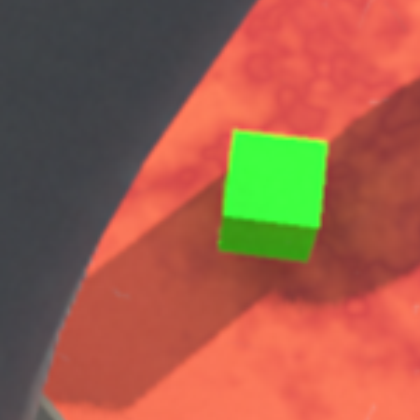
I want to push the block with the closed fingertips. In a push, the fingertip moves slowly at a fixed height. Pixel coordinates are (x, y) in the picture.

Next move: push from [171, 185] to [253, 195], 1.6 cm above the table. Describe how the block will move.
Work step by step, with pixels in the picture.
In the picture, it goes mostly right.
The center of mass is at [271, 197].
The push's line passes through the center of mass.
Pushing right, through the center of mass, slides it with almost no turn.
Answer: It slides along with almost no turn.
